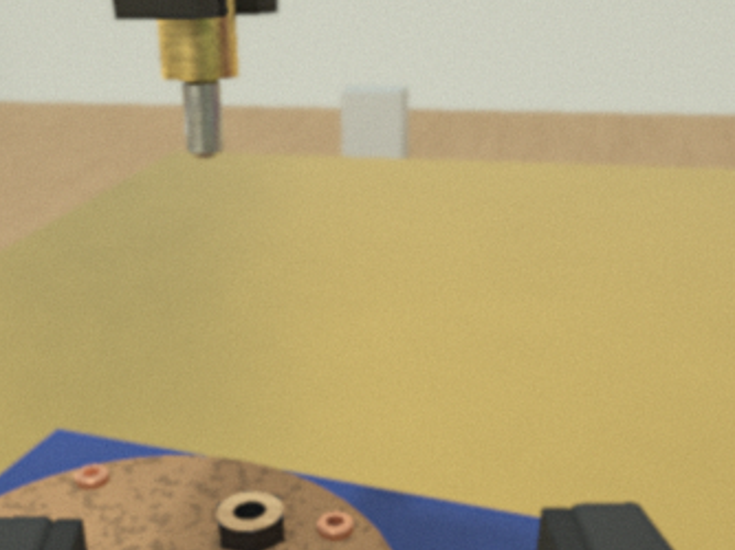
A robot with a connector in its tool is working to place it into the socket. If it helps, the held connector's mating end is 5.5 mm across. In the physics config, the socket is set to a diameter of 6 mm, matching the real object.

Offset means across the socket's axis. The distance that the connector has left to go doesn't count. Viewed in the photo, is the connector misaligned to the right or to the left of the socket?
Left

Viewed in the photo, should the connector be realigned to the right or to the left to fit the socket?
Right

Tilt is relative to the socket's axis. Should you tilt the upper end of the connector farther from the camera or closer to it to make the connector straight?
closer

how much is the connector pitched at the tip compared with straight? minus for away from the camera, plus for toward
+5°
